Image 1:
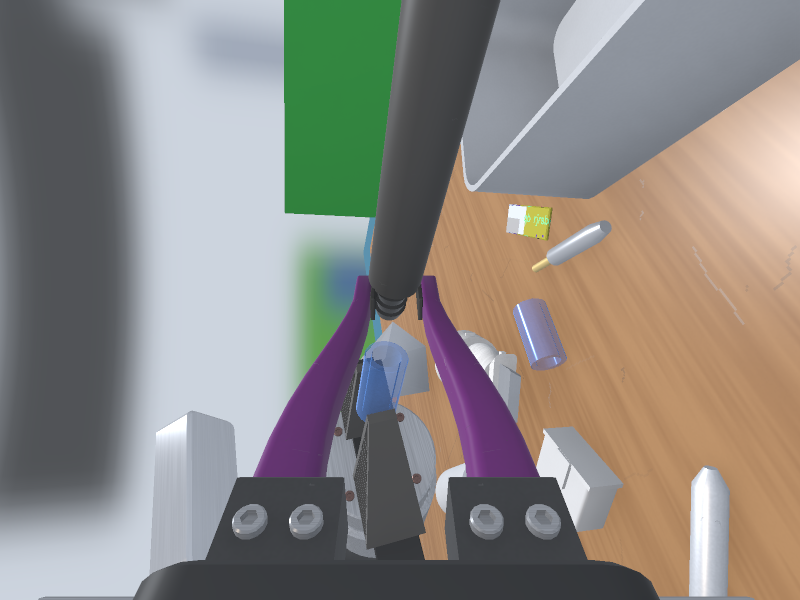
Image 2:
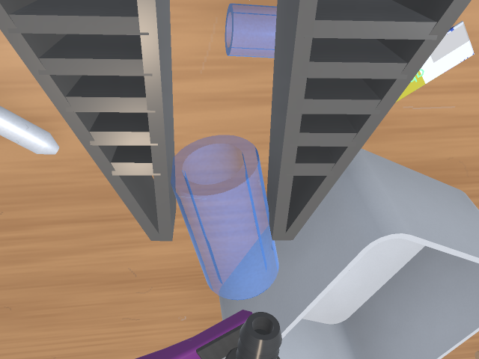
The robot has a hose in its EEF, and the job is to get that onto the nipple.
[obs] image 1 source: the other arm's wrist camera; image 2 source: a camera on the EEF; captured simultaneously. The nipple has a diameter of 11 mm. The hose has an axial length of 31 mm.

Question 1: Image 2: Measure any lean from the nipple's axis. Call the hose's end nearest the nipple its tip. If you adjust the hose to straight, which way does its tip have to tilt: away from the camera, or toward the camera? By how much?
Toward the camera, 9.8 degrees
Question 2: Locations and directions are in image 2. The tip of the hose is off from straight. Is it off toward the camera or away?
away
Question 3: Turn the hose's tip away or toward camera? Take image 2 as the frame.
toward
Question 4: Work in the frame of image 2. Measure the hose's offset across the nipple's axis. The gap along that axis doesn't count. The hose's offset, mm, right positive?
-7.3 mm
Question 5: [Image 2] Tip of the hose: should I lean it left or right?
Left.
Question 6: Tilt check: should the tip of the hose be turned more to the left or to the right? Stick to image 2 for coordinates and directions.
left
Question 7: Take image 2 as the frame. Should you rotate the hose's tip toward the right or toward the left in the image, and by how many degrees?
Toward the left, 14.3°
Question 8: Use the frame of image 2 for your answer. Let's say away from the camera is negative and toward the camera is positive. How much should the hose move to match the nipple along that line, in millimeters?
-1.8 mm
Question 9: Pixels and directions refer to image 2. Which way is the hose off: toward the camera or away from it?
Toward the camera, 1.8 mm.
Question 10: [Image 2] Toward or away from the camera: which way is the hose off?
Toward the camera
